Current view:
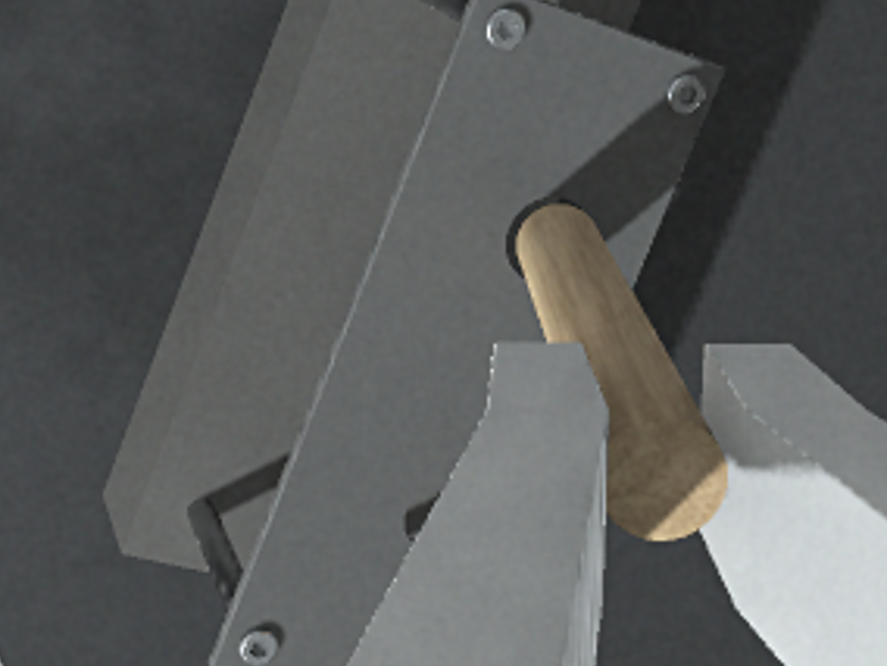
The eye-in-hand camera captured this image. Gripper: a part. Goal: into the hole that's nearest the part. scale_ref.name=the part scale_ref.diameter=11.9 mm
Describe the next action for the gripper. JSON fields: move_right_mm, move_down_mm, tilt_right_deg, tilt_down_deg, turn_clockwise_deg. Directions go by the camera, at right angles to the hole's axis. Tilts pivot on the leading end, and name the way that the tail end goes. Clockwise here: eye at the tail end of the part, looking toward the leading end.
{"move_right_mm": 0.2, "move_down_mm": 0.7, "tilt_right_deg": 17, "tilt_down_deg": 5, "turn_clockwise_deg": 0}
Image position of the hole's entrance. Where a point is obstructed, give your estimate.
[547, 240]
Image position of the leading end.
[558, 244]
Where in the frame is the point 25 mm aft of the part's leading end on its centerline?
[579, 291]
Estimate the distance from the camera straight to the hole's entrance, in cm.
24.7 cm
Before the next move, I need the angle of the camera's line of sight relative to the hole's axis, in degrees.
30
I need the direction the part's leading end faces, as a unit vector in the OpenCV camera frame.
[0.01, -0.19, 0.98]
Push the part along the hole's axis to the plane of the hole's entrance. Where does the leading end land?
[546, 235]
